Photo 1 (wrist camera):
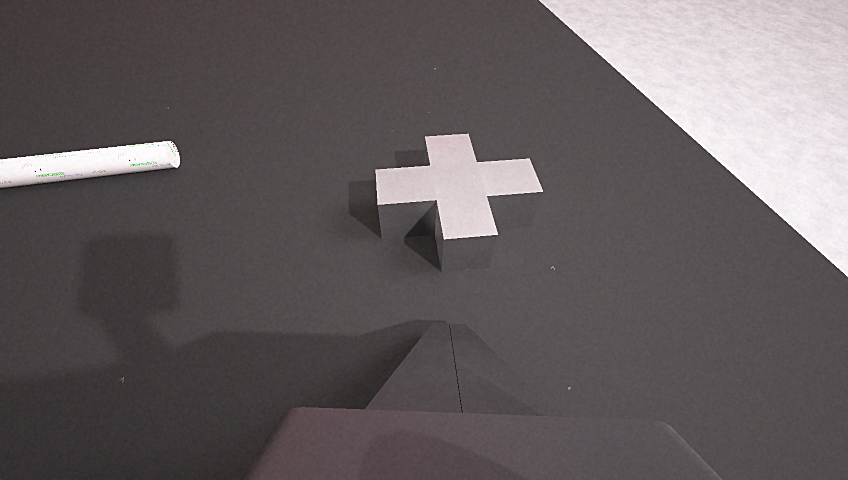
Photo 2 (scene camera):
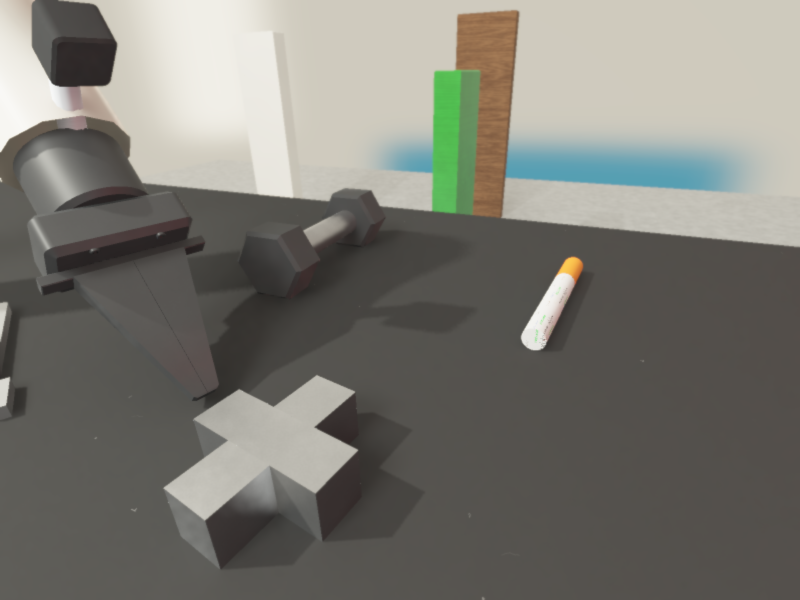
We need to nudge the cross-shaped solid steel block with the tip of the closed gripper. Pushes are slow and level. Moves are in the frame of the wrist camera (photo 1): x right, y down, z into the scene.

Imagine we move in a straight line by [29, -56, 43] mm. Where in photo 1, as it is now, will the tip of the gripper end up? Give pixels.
[496, 210]

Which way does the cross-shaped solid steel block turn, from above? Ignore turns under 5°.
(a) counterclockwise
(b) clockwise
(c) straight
a

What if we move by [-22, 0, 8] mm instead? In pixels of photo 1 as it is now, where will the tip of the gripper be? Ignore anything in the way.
[399, 327]
